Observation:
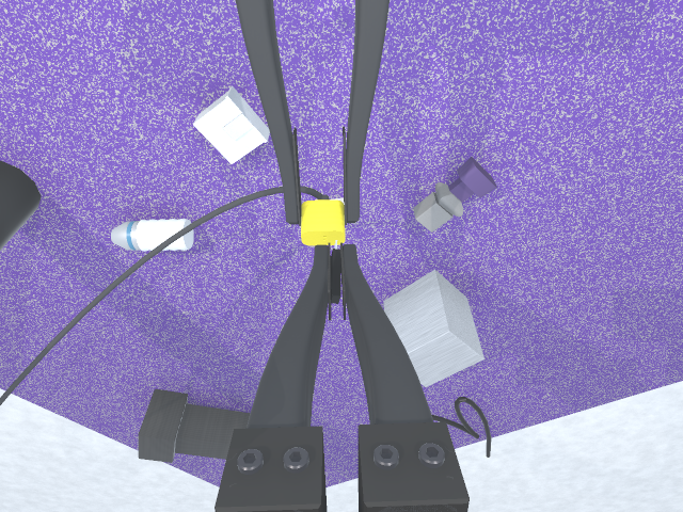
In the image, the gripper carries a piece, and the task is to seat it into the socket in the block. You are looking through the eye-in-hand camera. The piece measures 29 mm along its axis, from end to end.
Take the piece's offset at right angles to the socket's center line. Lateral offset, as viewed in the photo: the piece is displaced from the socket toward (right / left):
Right

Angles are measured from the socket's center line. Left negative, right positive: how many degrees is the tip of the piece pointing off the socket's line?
2°

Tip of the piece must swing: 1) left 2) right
1

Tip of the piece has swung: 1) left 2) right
2

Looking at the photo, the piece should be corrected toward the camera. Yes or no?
No

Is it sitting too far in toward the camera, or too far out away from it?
Too far in toward the camera

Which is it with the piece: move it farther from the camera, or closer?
Move it farther from the camera, 3.4 mm.

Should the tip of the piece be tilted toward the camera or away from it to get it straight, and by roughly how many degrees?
Toward the camera, 11°
